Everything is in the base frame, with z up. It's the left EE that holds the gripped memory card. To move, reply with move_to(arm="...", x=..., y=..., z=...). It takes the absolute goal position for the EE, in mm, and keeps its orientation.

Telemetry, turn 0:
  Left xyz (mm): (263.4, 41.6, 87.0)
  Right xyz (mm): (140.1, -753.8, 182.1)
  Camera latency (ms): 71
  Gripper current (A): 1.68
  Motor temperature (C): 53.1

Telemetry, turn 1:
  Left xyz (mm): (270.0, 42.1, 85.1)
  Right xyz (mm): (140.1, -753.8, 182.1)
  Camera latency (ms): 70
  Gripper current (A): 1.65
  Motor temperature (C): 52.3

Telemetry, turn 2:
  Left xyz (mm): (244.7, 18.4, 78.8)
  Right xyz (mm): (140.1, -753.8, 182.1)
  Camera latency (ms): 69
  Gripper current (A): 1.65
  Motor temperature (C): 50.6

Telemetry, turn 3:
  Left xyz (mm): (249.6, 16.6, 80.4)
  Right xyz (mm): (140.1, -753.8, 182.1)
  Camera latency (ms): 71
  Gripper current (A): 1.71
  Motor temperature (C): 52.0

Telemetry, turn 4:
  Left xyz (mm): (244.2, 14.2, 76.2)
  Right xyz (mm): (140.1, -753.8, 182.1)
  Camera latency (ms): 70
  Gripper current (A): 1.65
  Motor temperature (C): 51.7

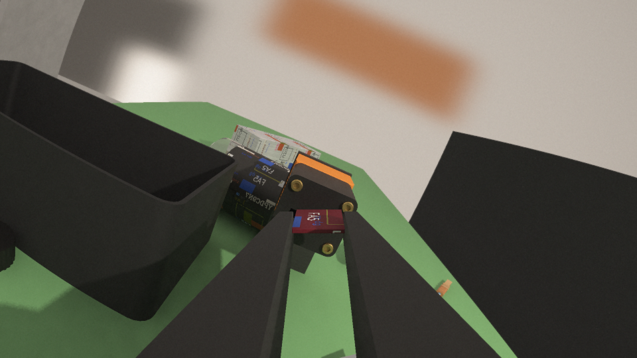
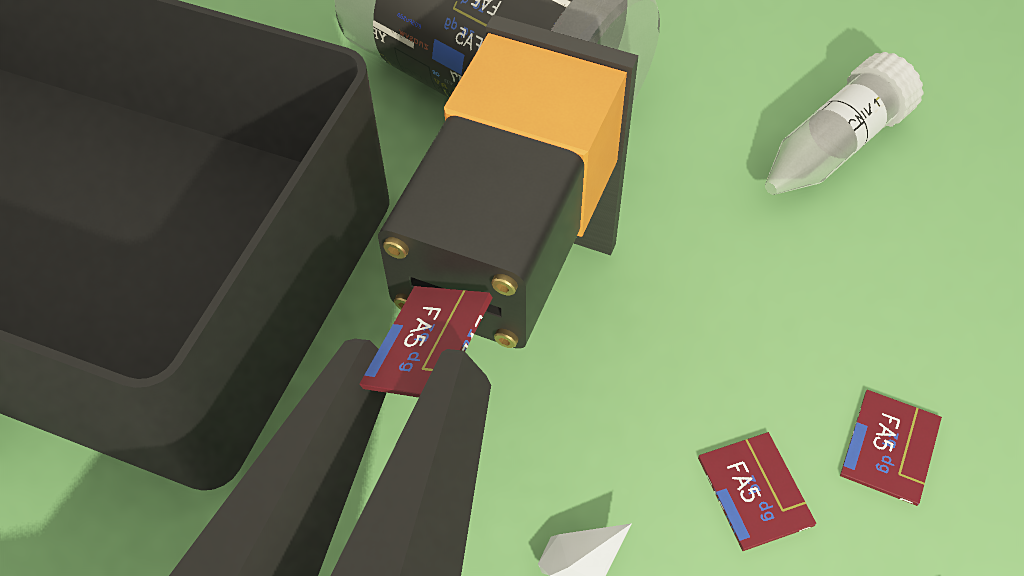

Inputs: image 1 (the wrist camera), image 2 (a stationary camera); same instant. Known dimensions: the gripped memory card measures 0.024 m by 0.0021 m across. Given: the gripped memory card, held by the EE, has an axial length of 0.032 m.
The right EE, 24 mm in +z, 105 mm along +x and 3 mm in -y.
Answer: move_to(arm="right", x=245.1, y=-756.8, z=206.1)
